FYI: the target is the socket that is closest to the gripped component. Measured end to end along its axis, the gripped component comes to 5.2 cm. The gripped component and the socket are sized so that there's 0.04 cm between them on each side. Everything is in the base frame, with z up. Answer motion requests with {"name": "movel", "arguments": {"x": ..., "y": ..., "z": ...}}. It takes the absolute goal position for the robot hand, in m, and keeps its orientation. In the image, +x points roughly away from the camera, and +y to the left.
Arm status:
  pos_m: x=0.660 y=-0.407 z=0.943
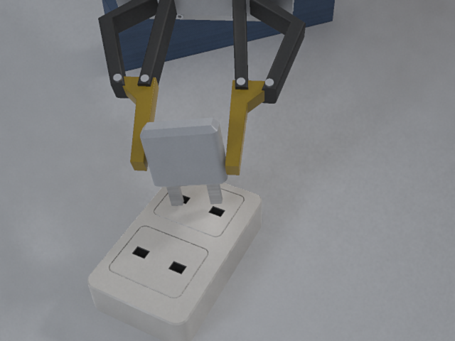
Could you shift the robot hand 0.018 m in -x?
{"name": "movel", "arguments": {"x": 0.642, "y": -0.407, "z": 0.943}}

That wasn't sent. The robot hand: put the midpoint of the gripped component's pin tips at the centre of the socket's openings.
{"name": "movel", "arguments": {"x": 0.661, "y": -0.408, "z": 0.940}}
